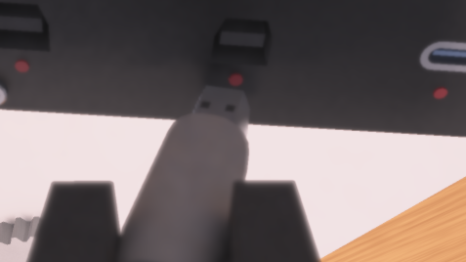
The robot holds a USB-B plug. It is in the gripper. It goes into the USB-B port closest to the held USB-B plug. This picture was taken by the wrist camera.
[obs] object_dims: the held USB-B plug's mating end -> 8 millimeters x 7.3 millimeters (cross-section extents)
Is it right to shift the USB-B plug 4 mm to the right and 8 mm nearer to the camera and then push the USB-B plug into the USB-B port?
Not yet. Tilt the USB-B plug's tail end 12° to the right and 12° further from the camera, pivoting on its tip. Turn it 5° clockwise, as seen from its tail end. Then make that move, and guide it straight in.

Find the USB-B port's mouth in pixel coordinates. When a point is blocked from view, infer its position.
(242,42)

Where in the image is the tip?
(223,108)

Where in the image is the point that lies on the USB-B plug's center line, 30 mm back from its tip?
(175,241)

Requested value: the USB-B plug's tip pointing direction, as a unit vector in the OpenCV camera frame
[0.23, -0.55, 0.80]

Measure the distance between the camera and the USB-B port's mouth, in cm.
9.4 cm

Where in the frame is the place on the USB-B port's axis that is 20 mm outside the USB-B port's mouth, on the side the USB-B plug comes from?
(255,137)

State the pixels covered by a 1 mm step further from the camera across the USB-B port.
5.6

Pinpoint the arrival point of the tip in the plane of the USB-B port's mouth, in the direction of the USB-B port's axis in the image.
(221,89)
